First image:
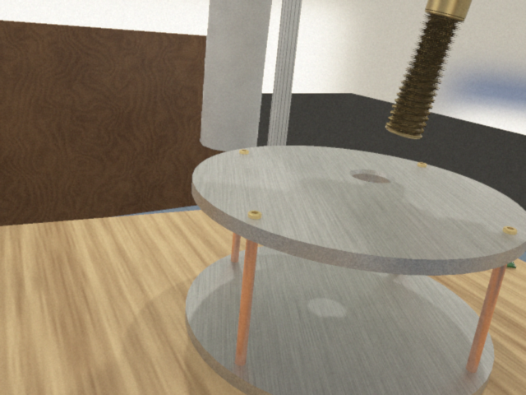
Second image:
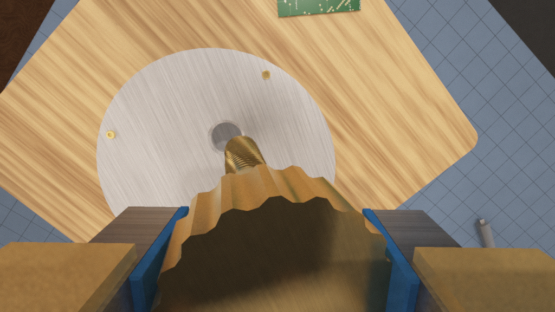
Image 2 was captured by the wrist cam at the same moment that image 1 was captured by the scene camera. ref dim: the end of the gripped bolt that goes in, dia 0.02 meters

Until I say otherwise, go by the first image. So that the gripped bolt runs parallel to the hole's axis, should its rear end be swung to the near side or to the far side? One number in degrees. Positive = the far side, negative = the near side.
0.1

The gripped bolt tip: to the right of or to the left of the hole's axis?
Right

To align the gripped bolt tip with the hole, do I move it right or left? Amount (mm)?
Left, 11.9 mm

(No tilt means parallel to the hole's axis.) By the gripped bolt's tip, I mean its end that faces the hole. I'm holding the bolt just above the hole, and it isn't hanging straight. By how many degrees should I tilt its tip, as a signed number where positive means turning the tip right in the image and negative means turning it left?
8.4°

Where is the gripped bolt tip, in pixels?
x=403, y=133

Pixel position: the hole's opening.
x=371, y=175

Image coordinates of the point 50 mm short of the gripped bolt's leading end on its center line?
x=437, y=34

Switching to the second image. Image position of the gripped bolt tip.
x=241, y=151

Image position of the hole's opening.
x=226, y=138

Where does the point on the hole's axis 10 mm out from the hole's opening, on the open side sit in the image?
x=224, y=141

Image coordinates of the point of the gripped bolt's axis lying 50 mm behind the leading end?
x=249, y=182

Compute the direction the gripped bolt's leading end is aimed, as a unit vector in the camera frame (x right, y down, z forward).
[-0.19, -0.27, 0.94]

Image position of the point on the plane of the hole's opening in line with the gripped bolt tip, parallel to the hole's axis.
x=244, y=141

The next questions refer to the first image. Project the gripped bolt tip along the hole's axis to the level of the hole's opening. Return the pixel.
x=394, y=180

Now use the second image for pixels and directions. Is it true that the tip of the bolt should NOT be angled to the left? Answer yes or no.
yes

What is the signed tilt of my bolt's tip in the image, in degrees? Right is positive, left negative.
-8.4°
